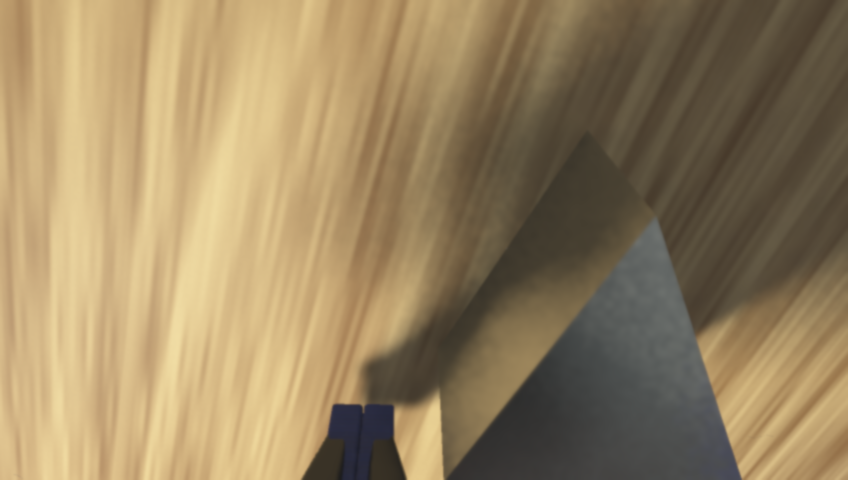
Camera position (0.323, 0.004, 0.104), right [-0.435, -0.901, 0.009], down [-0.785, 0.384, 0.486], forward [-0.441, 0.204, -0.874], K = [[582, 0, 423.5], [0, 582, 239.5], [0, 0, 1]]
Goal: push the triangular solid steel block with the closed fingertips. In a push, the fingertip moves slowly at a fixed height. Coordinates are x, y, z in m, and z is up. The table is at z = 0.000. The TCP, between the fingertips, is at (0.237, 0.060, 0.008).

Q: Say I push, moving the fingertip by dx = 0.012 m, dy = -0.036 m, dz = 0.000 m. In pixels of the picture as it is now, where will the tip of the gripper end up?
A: (489, 331)

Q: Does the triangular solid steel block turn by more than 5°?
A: Yes
